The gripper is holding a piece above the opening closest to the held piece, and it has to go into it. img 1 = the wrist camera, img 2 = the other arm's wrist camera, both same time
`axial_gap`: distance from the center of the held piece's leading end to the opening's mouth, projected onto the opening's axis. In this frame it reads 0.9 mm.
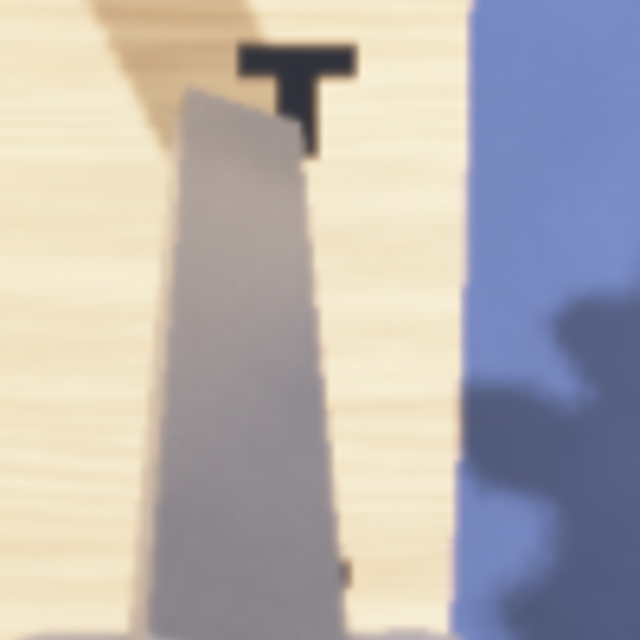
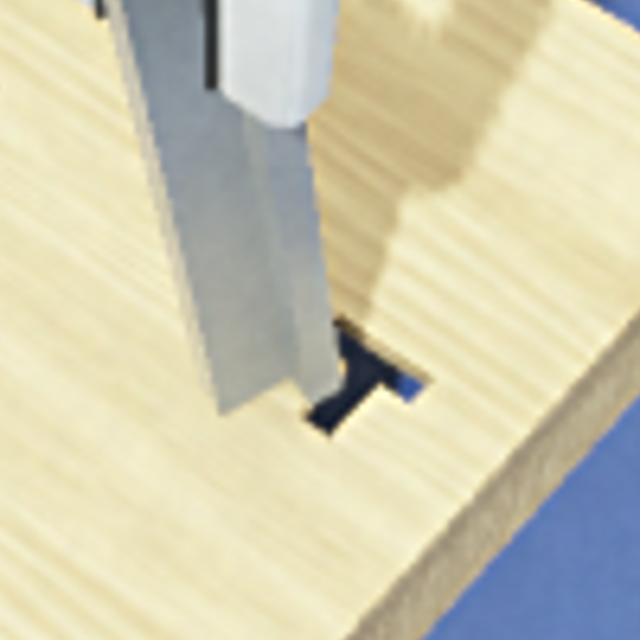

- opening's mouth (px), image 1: (297, 101)
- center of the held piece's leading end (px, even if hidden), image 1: (223, 153)
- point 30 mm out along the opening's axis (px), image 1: (314, 201)
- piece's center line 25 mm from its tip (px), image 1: (221, 290)
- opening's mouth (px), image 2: (350, 386)
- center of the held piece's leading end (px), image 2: (261, 375)
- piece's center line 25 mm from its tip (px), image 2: (235, 248)
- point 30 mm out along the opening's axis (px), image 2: (366, 191)
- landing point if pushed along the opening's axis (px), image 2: (261, 380)
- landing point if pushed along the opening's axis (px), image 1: (223, 150)

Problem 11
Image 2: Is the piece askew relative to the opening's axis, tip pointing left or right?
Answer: right

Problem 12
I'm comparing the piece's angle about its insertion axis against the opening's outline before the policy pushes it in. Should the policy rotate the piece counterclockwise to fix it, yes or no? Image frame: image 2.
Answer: Yes.

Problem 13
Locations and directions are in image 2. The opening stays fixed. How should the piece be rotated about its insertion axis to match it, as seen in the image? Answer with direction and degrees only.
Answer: counterclockwise 20 degrees

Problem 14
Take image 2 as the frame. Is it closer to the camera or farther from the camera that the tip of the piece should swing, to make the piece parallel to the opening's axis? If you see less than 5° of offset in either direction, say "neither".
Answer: closer

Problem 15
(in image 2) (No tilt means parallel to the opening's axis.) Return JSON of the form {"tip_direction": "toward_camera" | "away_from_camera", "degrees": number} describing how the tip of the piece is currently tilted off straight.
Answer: {"tip_direction": "away_from_camera", "degrees": 7}
